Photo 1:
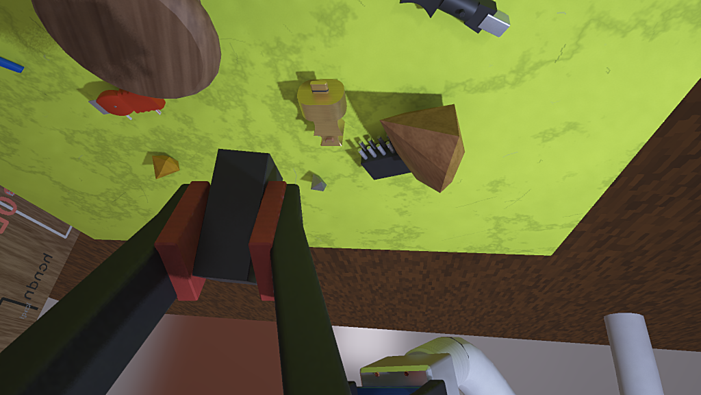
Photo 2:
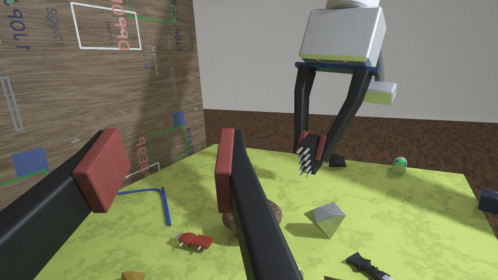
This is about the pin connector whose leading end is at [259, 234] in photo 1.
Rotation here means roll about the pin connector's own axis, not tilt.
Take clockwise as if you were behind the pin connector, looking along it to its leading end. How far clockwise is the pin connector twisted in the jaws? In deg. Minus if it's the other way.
+6
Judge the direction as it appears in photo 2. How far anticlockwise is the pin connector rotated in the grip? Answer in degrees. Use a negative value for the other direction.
+6
